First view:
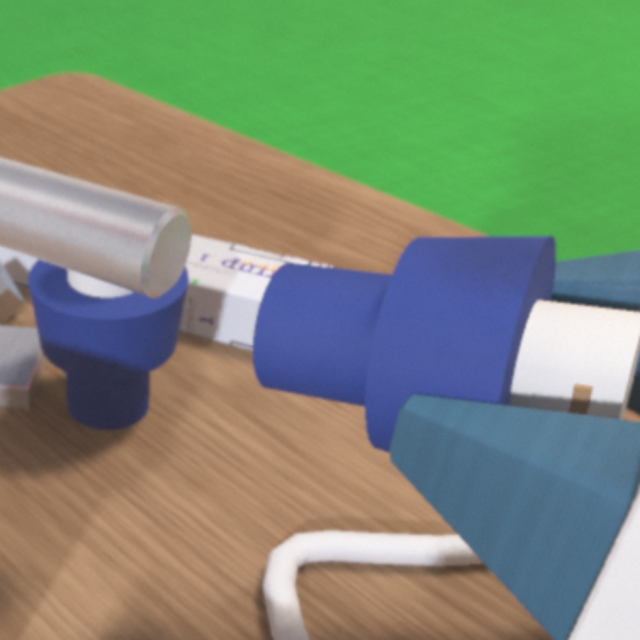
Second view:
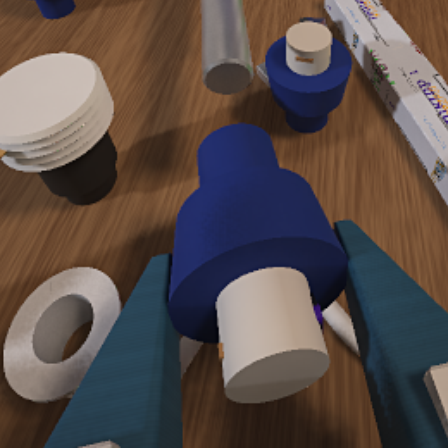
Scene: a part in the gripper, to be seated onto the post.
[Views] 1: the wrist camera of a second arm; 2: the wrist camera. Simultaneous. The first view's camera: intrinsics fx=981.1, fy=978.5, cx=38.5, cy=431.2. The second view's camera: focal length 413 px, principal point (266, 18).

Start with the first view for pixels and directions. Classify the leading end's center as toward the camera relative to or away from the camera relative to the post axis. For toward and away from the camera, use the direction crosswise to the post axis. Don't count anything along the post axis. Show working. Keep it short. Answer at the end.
The first view: leading end at (277, 325), post at (170, 255)
The second view: leading end at (235, 151), post at (228, 79)
Let g be the gap along the axis, d the offset away from the first view's camera, and s the offset downward in the first view
s ≈ 6.0 mm
In the first view it looks 21.2 mm out along the axis: 0.9 g + 0.44 d - 0.01 s = 21.2
In the second view it looks 0.2 mm across the axis (right is positive): 0.85 d - 0.52 s = 0.2
Solving: g = 21.7 mm, d = 3.9 mm
=> away
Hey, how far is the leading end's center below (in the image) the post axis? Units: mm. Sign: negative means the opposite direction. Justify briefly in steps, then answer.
Leading end at (277, 325), post at (170, 255)
Gap along the axis ≈ 21.7 mm
Pushed straight on, it lands at (168, 289)
Its miss has a component of 33.7 px down in the image
Scale that way ≈ 5.64 px/mm
Offset = 33.7 / 5.64 = 6.0 mm
=> 6.0
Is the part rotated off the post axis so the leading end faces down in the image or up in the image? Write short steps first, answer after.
Leading end at (277, 325)
50 mm back along its center line: (606, 376)
If it were straight, that would be at (588, 429)
The difference has a component of 56.2 px up in the image
At about 7.02 px/mm, that's 56.2 / 7.02 = 8.0 mm
Its rear end leans asin(8.0 / 50) = 9° that way, so its leading end points down in the image
=> down
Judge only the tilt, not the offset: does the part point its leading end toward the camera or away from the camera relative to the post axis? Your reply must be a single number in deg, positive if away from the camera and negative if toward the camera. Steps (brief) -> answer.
If it were straight, the part would be seen about 71° from end-on
It's seen about 71° from end-on
Its rear end leans 71 - 71 = 0°
=> 0
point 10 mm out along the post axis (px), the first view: (220, 270)
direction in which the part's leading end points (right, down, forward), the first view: [-0.83, -0.20, 0.52]
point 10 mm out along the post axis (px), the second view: (230, 103)
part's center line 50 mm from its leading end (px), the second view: (274, 357)
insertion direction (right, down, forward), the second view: [-0.13, -0.61, 0.78]
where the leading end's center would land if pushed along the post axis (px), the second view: (230, 94)
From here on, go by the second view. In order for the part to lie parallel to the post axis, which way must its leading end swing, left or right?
right
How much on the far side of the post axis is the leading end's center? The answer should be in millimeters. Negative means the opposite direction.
7.1
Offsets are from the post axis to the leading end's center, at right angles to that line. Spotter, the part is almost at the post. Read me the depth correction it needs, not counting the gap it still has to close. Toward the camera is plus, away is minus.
+7.1 mm
